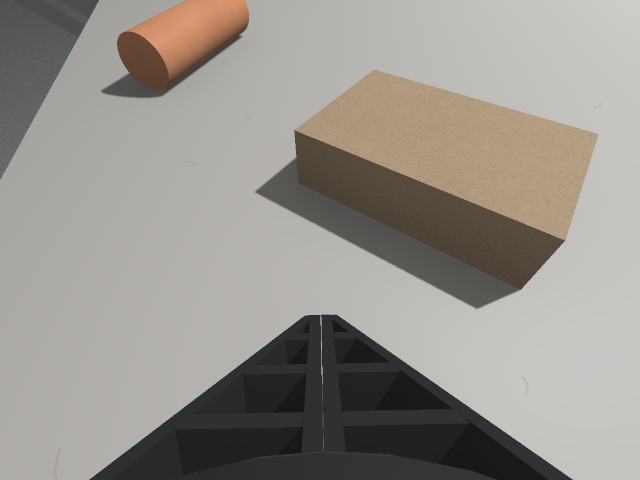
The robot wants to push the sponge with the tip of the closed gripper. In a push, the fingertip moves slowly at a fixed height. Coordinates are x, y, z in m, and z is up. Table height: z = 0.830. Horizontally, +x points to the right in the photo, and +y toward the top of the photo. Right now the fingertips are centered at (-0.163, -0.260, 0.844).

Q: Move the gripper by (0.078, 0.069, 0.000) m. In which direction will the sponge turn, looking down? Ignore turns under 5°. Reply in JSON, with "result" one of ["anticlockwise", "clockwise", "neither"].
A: {"result": "anticlockwise"}

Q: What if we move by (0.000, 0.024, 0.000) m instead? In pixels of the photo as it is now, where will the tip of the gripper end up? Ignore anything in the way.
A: (321, 273)
